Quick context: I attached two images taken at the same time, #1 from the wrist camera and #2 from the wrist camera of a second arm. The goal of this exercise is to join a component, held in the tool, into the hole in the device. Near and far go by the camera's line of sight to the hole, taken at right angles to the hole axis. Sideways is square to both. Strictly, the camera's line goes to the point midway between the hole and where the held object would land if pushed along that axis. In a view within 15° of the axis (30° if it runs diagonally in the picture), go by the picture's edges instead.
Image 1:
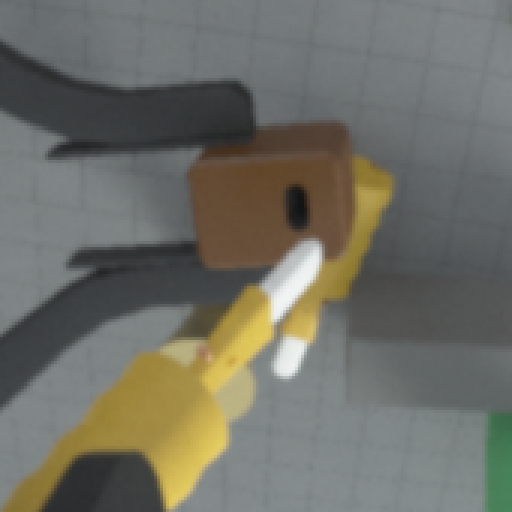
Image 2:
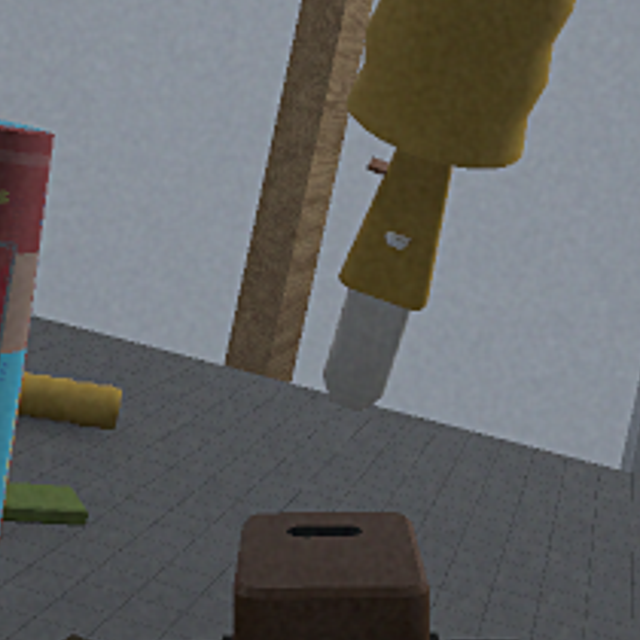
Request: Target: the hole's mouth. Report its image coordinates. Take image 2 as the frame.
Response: (324, 531)

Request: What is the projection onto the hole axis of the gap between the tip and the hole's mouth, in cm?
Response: 1.03 cm

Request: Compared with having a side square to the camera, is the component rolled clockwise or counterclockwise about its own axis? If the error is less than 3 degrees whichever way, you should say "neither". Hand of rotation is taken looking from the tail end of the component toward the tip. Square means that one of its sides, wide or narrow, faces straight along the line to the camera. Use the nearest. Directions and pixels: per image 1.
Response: Counterclockwise

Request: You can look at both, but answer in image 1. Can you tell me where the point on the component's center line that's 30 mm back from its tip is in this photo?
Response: (168, 415)

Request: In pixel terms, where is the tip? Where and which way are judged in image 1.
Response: (315, 251)

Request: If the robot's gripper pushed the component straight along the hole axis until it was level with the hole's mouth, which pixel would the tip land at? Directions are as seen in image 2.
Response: (347, 518)

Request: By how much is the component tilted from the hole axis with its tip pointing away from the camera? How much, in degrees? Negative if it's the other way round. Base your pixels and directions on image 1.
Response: -25

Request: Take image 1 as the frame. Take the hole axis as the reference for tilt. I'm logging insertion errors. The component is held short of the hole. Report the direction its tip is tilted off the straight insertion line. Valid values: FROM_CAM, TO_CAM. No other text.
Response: TO_CAM

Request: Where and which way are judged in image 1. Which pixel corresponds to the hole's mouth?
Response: (297, 207)

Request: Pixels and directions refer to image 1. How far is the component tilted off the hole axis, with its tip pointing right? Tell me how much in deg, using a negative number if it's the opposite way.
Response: 18

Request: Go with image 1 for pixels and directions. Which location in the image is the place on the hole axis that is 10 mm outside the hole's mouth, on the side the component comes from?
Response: (286, 235)

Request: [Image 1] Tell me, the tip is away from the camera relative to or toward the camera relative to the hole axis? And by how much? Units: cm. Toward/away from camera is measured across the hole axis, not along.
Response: Away, 0.05 cm

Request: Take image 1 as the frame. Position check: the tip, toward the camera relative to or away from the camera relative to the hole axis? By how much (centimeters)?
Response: Away, 0.05 cm

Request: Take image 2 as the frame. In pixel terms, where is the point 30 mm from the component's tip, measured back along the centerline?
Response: (440, 107)

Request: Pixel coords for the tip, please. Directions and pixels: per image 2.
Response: (347, 402)

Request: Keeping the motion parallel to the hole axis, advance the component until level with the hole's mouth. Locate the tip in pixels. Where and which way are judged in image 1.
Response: (324, 222)

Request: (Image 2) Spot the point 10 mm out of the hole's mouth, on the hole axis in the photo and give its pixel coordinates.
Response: (323, 414)
